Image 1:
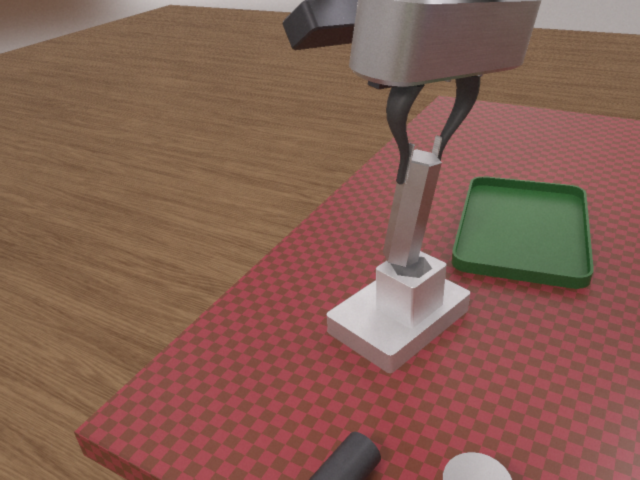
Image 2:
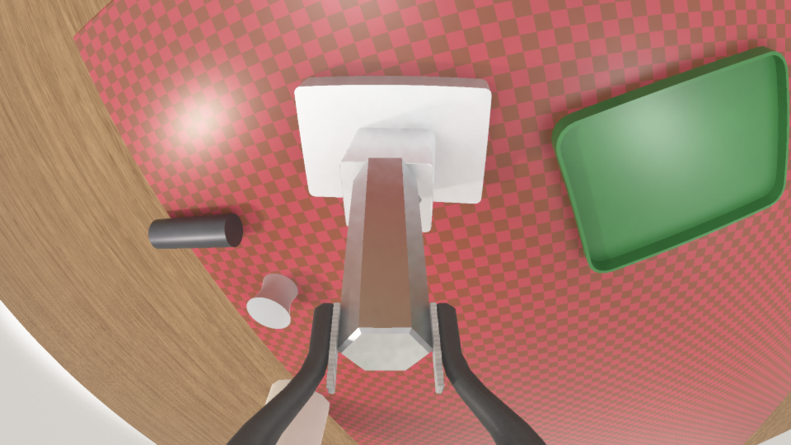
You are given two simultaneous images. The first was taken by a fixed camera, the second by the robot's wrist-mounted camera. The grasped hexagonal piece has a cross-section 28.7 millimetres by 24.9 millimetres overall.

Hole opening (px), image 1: [411, 265]
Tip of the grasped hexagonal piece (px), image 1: [399, 257]
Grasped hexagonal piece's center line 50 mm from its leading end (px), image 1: [412, 202]
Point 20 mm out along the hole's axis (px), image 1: [412, 244]
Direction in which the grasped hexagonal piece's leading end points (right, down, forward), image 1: [-0.11, 0.85, 0.52]
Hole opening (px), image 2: [386, 198]
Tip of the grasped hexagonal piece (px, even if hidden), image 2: [385, 179]
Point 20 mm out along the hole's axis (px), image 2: [380, 223]
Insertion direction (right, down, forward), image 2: [0.12, -0.59, 0.80]
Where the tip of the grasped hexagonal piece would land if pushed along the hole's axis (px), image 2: [385, 177]
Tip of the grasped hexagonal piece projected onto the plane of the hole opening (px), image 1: [399, 260]
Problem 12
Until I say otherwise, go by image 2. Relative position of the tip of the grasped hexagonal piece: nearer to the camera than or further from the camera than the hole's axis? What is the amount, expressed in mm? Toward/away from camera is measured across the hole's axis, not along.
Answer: Nearer, 11.2 mm
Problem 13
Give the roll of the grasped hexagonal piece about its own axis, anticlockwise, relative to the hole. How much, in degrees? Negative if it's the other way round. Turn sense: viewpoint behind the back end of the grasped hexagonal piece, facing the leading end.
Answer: -2.6
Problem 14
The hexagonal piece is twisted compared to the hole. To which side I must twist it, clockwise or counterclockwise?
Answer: Counterclockwise
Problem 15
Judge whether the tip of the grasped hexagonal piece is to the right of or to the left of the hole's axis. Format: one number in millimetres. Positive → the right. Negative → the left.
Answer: -3.0
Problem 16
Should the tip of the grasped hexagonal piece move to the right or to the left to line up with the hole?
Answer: Right
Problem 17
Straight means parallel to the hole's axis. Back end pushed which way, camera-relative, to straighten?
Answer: Toward the camera.
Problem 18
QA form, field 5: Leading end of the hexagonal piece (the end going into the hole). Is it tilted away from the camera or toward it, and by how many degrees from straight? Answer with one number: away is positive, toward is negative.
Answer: -3.4°
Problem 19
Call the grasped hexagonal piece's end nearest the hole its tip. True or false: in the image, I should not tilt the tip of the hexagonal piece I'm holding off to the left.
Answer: True
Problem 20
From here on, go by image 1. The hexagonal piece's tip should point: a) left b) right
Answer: b
